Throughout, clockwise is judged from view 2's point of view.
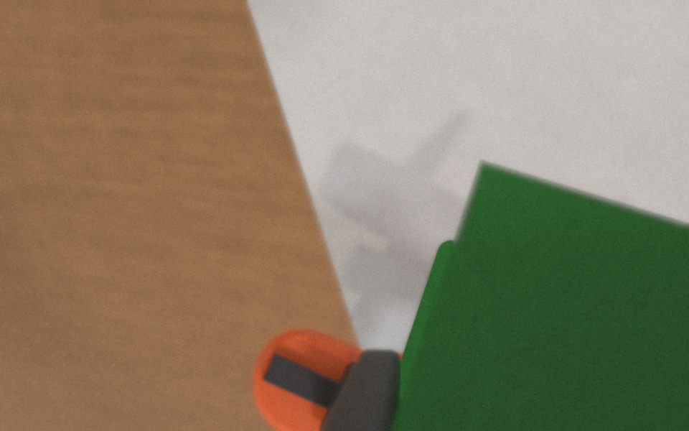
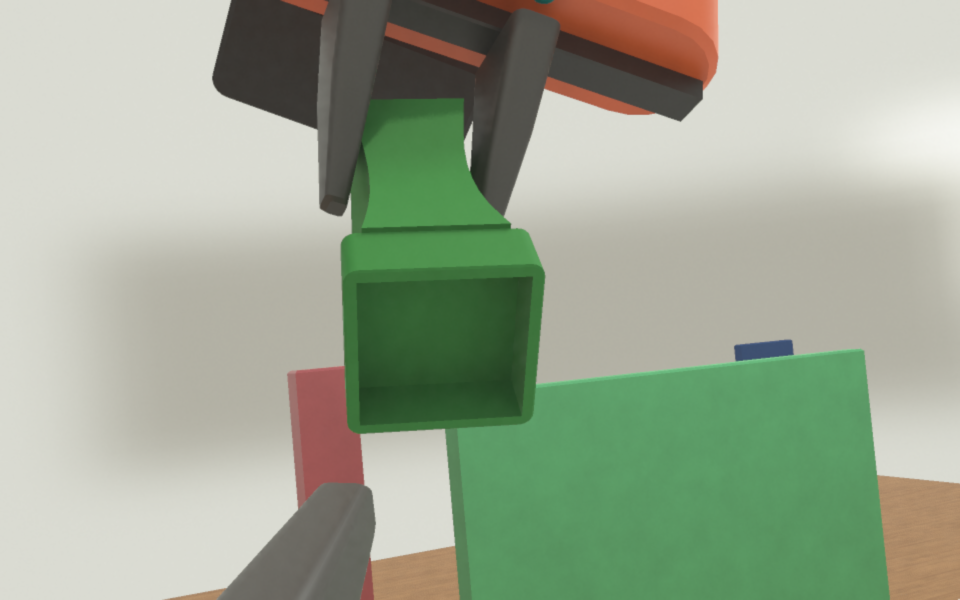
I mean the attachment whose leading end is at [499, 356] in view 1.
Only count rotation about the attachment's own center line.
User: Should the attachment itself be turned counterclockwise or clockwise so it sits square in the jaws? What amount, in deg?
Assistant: Clockwise, 19°
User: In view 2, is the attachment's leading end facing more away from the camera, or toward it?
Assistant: Toward
